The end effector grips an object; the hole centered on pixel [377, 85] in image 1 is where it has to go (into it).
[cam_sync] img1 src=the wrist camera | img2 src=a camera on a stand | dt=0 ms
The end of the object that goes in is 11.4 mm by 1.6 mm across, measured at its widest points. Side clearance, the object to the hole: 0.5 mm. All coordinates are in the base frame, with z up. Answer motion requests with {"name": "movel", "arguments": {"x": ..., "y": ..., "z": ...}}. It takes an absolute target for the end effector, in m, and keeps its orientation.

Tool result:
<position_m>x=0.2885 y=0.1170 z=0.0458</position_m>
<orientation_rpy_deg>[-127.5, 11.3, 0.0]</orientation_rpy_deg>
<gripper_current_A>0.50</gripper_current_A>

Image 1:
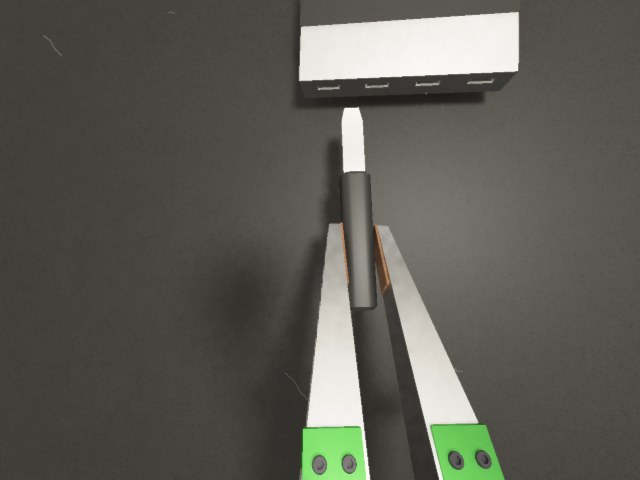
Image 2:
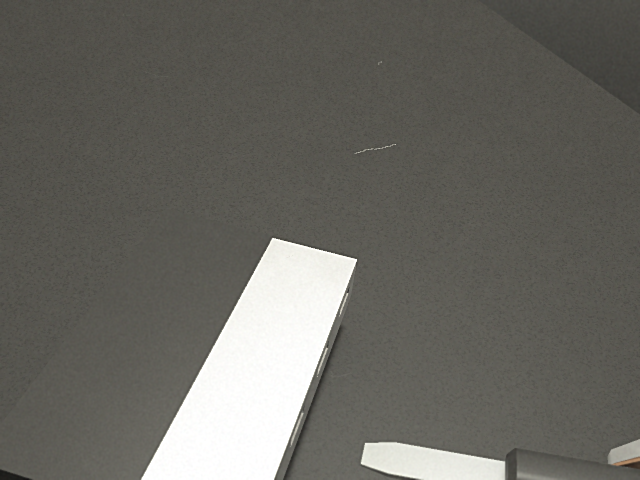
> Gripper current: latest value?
0.50 A
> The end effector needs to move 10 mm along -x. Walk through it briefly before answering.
Now at x=0.2885 y=0.1170 z=0.0458
Move by x=-0.0100 y=0.0000 z=0.0000
x: 0.2885 - 0.0100 = 0.2785
y: 0.1170 + 0.0000 = 0.1170
z: 0.0458 + 0.0000 = 0.0458
So: {"name": "movel", "arguments": {"x": 0.2785, "y": 0.1170, "z": 0.0458}}
